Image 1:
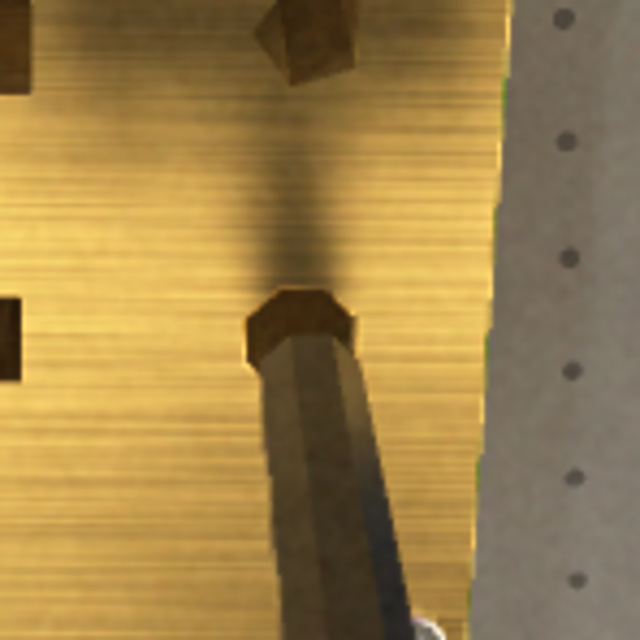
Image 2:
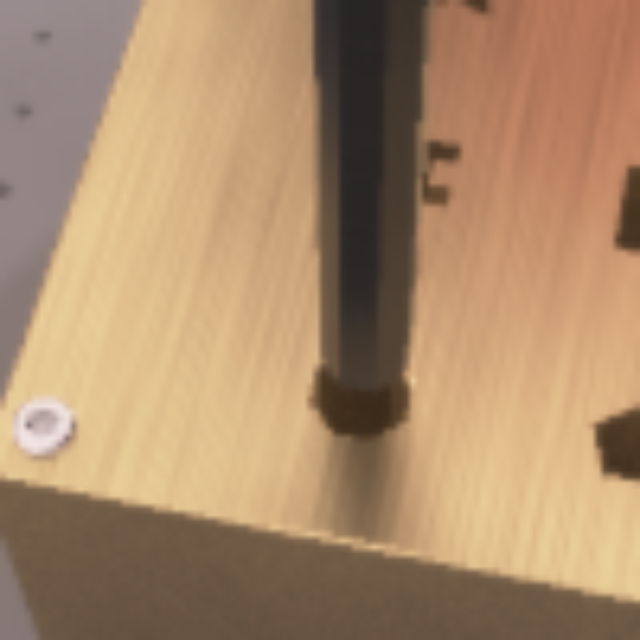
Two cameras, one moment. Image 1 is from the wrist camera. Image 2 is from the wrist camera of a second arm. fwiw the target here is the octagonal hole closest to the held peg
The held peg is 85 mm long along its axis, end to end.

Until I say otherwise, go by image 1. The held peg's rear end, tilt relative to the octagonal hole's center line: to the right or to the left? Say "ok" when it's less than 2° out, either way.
ok
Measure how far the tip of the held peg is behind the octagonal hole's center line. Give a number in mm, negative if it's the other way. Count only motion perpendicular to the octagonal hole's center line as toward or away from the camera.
0
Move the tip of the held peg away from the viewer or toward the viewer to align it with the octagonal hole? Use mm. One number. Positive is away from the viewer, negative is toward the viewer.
0
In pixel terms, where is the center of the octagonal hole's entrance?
(301,342)
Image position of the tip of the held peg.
(309,379)
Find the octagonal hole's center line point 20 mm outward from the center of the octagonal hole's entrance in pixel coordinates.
(313,452)
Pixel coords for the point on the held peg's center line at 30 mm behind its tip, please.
(336,571)
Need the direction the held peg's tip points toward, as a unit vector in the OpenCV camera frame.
[-0.03, -0.35, 0.94]
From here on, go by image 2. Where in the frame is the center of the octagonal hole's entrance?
(361,393)
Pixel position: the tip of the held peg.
(366,354)
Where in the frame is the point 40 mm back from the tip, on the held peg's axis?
(372,95)
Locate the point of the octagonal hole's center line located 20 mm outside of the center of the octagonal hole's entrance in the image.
(363,283)
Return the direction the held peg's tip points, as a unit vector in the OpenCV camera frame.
[0.01, 0.43, 0.90]
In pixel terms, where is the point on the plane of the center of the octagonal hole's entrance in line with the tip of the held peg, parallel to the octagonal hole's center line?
(366,396)
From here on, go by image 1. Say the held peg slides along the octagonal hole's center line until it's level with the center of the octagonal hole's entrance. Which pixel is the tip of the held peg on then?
(304,337)
